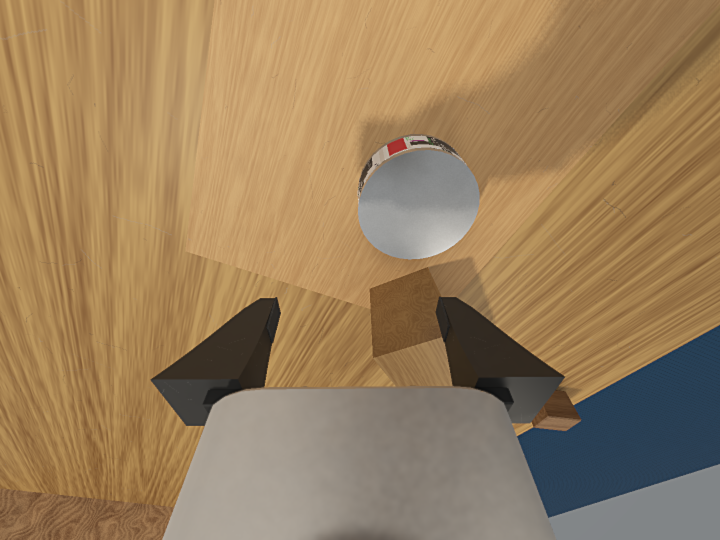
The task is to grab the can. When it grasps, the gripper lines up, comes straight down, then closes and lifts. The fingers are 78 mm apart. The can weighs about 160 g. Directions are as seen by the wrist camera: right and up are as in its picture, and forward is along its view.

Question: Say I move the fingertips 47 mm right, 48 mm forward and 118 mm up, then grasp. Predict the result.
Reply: The fingers miss it, and close on air.

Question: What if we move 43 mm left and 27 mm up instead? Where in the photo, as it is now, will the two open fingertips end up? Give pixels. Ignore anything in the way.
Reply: [192, 249] and [350, 249]

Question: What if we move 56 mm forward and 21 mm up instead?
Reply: [301, 264] and [416, 263]

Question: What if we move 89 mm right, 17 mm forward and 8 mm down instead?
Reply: [449, 315] and [591, 315]

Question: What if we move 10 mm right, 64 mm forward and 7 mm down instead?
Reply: [317, 304] and [428, 304]

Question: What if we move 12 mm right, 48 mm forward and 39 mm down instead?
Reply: [317, 356] and [437, 355]

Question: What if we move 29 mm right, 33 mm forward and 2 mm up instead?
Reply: [341, 296] and [471, 295]

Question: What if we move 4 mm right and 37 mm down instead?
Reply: [287, 380] and [445, 379]

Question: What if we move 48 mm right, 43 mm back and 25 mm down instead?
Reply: [382, 391] and [602, 390]
